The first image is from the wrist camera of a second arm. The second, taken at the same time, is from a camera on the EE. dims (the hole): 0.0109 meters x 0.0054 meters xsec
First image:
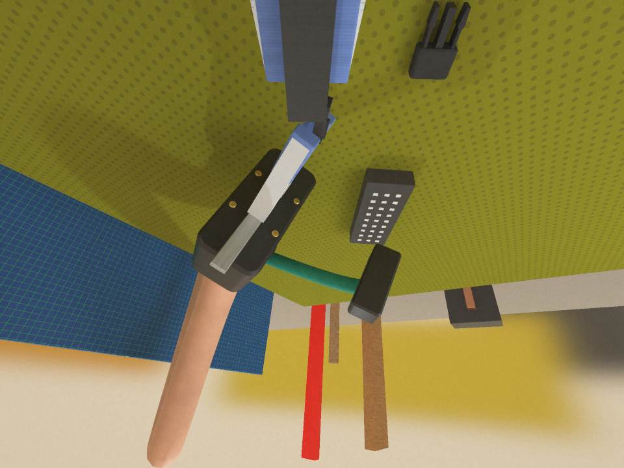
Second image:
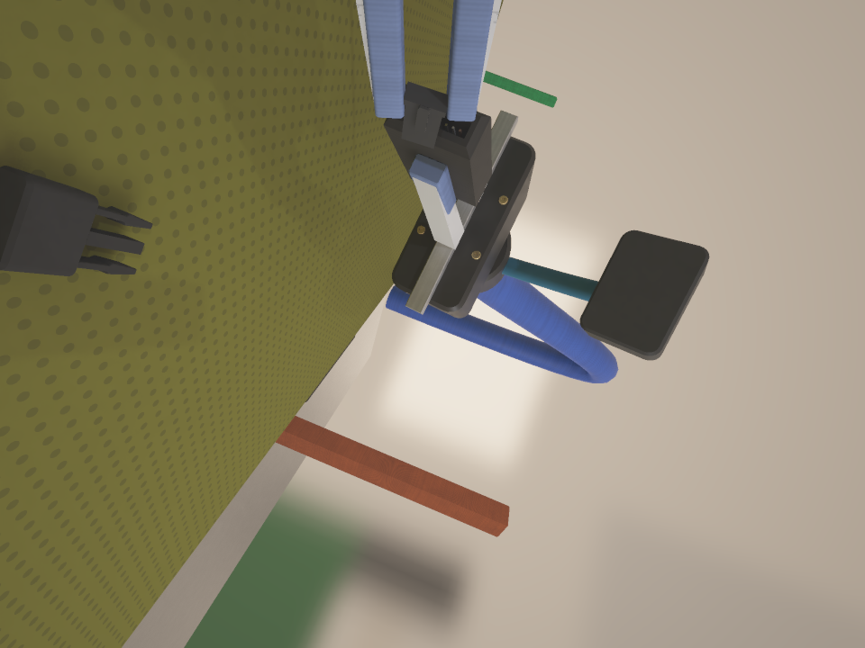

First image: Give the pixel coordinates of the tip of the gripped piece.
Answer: (326, 100)
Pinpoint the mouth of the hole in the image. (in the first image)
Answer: (307, 109)
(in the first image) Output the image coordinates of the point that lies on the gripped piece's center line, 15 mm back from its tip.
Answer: (318, 130)
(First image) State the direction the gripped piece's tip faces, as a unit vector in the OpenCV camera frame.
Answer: [0.22, -0.60, -0.77]
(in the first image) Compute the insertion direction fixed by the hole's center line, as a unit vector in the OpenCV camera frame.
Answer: [0.02, -0.39, -0.92]
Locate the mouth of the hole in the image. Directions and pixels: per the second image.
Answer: (452, 124)
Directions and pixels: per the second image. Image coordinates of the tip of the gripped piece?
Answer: (419, 137)
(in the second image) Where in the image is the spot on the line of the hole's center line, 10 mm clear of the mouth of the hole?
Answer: (448, 105)
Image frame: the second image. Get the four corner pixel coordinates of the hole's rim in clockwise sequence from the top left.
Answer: (441, 111), (471, 123), (464, 138), (433, 126)
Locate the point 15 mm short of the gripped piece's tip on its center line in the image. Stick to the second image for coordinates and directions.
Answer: (425, 104)
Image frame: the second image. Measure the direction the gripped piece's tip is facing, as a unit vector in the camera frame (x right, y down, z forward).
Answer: [-0.15, 0.11, 0.98]
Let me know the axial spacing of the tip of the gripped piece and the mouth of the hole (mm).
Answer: 2 mm
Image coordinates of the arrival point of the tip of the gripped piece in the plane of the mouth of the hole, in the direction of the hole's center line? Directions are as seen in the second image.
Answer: (420, 140)
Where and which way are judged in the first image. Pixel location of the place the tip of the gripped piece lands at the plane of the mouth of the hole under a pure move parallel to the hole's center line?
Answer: (326, 97)
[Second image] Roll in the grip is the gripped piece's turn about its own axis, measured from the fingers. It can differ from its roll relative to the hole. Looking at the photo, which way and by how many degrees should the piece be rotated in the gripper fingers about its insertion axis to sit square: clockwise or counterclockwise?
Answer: counterclockwise, 12°
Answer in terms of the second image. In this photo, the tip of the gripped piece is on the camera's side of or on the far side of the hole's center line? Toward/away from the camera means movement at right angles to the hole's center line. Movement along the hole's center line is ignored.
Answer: camera's side
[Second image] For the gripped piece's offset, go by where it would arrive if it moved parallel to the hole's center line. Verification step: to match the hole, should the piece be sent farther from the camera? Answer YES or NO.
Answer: YES
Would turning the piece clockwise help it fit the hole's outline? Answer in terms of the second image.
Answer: Yes.
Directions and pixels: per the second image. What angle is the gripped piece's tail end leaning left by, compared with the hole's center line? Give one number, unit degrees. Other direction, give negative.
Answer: -18
